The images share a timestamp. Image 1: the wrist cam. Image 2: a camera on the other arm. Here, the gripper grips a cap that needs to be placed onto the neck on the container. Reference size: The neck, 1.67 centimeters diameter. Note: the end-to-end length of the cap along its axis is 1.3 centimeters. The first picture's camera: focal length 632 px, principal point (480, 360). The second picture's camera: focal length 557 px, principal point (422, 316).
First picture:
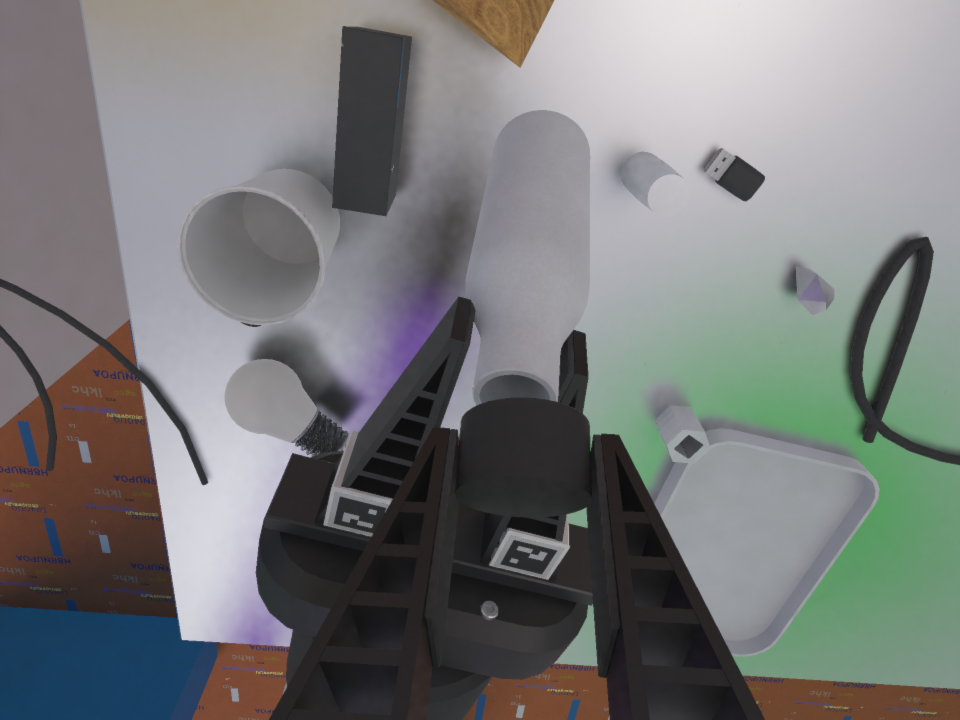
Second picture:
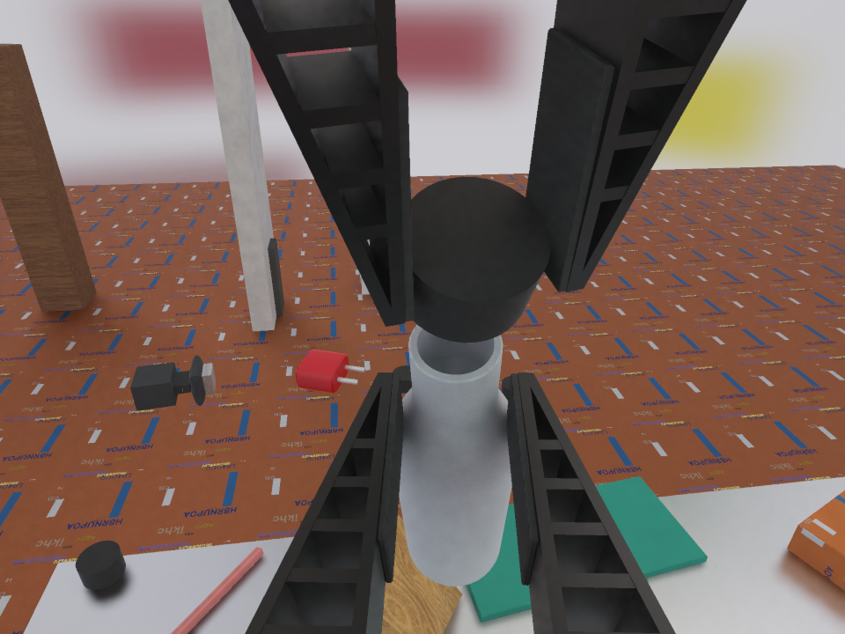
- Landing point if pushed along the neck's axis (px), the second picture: (461, 320)
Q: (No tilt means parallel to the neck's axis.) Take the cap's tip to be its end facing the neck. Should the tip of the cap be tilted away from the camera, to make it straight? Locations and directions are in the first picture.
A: Yes
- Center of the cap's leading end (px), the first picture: (524, 424)
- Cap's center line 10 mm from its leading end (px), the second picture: (471, 249)
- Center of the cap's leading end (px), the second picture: (462, 282)
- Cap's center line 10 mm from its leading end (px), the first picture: (523, 478)
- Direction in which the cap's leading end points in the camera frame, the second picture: [-0.08, 0.46, 0.88]
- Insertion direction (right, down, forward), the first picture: [0.12, -0.72, 0.69]
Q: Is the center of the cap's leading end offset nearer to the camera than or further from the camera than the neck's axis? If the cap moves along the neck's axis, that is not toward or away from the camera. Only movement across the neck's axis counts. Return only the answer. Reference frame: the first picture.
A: Nearer
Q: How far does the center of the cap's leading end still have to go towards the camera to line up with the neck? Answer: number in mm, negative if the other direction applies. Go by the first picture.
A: -4.8
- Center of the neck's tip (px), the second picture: (455, 343)
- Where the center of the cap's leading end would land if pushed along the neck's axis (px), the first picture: (528, 383)
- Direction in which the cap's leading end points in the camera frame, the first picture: [0.06, -0.87, 0.48]
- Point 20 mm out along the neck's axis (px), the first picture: (504, 486)
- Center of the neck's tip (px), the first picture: (514, 398)
